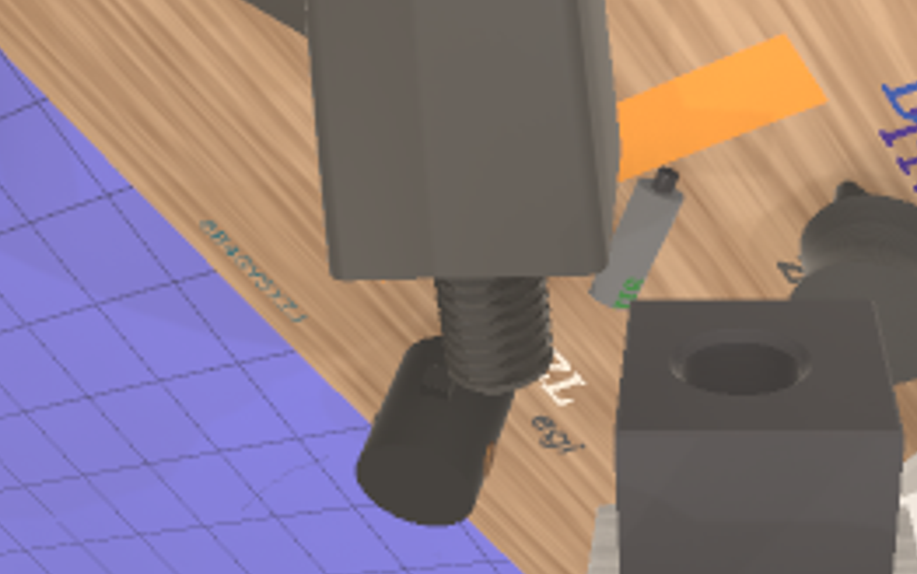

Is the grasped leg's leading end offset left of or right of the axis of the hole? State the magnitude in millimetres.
Left, 22.0 mm
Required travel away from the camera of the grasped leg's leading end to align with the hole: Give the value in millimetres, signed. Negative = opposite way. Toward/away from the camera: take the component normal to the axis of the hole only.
2.3
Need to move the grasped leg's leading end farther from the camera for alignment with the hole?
Yes
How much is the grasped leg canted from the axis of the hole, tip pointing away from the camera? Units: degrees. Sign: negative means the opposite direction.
9
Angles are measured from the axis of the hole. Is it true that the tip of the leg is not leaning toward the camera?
Yes
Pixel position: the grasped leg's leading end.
[500, 362]
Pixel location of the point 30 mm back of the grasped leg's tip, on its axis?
[467, 60]
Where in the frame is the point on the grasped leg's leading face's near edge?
[498, 395]
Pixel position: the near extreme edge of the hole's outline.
[746, 389]
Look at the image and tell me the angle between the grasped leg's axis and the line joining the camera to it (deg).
54°
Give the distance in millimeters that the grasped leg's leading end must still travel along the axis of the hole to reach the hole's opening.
2.0 mm
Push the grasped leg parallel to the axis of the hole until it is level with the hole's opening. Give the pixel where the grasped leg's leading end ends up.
[502, 381]
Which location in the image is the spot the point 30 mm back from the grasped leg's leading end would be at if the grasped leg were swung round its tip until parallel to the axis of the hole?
[476, 40]
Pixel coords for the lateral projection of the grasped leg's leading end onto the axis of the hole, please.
[741, 341]
